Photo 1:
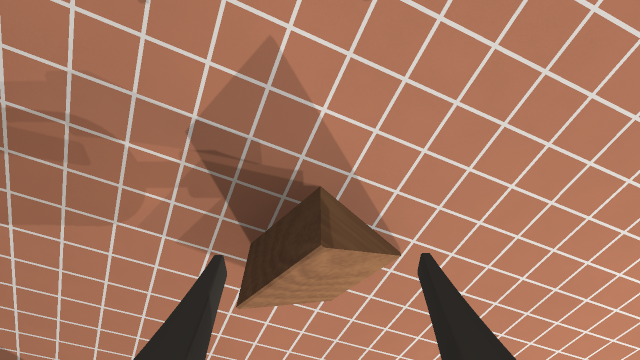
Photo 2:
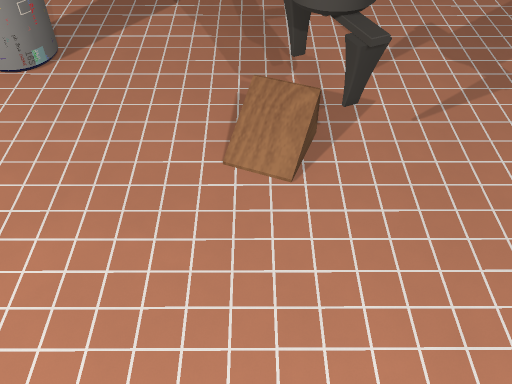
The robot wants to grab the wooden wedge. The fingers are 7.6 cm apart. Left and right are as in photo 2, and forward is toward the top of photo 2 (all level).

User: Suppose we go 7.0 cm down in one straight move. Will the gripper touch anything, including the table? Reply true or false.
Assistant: true
